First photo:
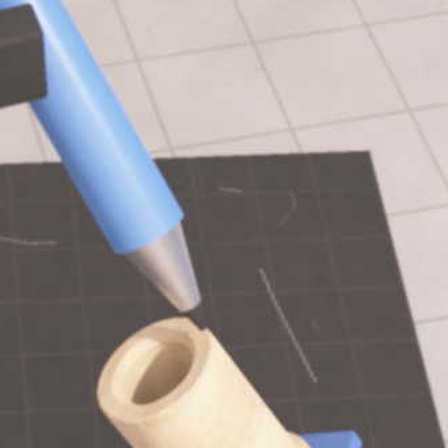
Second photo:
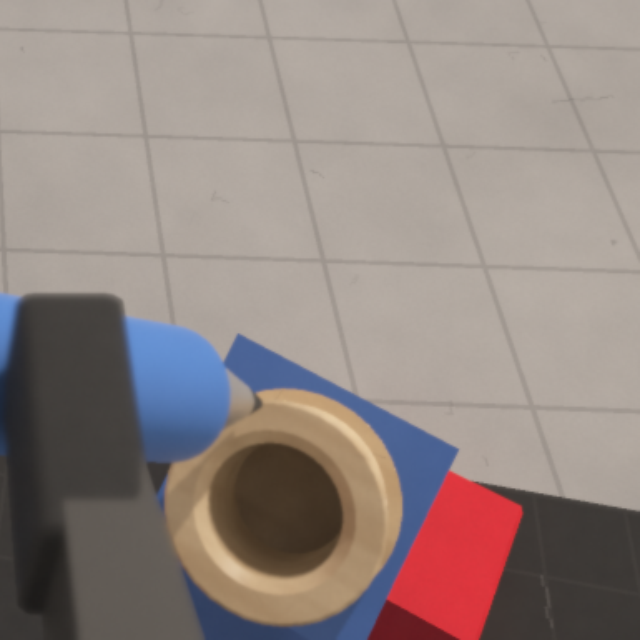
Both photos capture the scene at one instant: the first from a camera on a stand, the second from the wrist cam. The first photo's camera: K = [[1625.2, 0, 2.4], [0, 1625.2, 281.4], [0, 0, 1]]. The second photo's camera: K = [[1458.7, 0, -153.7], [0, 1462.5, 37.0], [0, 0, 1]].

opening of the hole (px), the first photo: (153, 368)
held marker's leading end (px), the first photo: (204, 329)
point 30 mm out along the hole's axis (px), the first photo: (70, 265)
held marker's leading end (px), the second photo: (257, 403)
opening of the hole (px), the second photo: (273, 511)
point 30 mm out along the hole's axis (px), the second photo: (253, 528)
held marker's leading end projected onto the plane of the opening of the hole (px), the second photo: (258, 403)
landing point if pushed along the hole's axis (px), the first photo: (208, 334)

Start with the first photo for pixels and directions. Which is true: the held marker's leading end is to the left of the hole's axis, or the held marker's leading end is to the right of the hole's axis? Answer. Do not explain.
right

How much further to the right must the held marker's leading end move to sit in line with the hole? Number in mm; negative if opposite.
-12.2

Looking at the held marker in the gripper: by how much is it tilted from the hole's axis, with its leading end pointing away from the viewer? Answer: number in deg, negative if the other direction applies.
-20

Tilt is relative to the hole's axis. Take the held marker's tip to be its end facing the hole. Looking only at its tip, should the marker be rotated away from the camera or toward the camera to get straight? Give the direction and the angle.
Away from the camera, 20°
